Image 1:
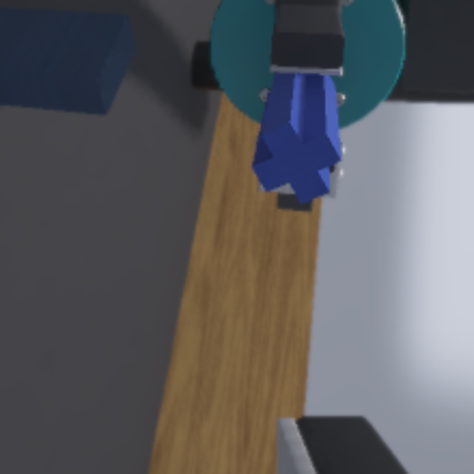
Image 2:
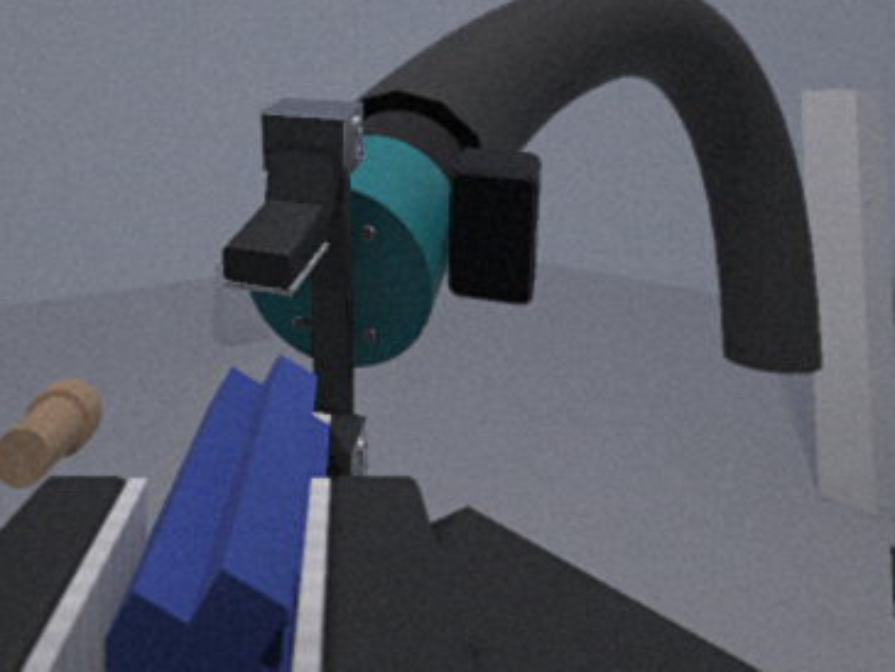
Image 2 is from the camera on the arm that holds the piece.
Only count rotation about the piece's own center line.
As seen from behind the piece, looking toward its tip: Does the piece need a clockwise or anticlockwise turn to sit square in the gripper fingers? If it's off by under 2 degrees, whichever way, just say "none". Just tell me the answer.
Anticlockwise
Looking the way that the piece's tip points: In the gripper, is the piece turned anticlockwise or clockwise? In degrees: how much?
30.8 degrees clockwise
